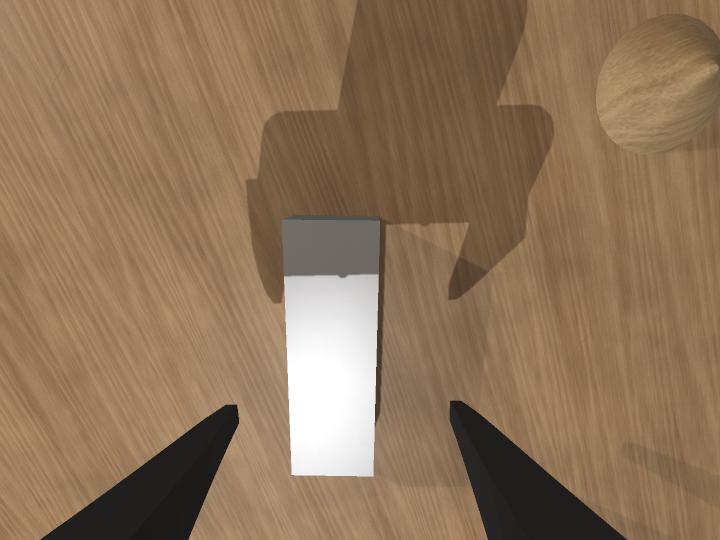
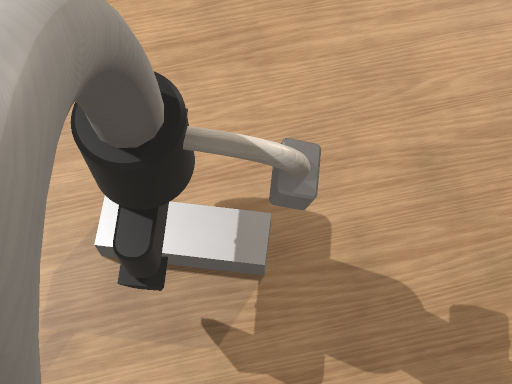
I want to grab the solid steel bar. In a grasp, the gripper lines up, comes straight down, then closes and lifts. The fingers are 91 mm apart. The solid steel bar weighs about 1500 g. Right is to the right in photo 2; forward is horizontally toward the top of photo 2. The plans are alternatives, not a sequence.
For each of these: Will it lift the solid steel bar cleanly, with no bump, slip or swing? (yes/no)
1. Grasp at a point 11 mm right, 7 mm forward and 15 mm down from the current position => no
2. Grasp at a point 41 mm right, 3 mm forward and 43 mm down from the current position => no
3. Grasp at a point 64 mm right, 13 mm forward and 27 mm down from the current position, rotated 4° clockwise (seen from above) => no
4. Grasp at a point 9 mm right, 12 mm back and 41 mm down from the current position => yes
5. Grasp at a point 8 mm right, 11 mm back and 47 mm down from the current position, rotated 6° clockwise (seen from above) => yes
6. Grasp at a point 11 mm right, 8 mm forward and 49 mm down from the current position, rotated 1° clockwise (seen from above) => yes
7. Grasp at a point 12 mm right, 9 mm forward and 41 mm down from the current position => yes
